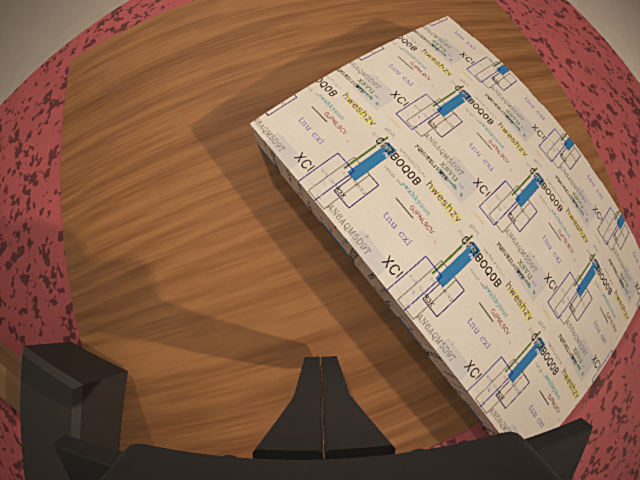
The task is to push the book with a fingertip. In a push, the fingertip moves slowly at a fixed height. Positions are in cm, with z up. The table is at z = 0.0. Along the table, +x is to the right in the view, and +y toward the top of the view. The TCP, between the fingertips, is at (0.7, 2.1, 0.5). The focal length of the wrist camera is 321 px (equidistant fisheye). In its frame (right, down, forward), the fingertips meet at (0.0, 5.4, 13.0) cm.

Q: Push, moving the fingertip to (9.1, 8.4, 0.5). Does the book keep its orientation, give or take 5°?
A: Yes

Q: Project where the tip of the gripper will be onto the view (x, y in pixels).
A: (490, 222)
